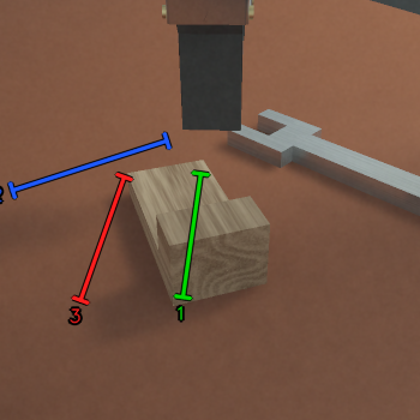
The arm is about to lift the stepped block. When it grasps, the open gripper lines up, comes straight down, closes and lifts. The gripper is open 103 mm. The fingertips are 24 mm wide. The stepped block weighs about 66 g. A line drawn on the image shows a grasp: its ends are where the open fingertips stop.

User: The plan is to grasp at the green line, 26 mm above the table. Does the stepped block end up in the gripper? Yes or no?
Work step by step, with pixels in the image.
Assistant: Open fingertips: (182, 297) and (200, 173)
Way in: clear.
The fingers overlap it by 12 mm from their tips.
Width at the pads: 34 mm
Once gripped, the pads press on it head-on.
Weight: about 66 g
Center of mass: (195, 226), 32 mm horizontally from the middle of where it's gripped
The pads can hold that.
Answer: Yes
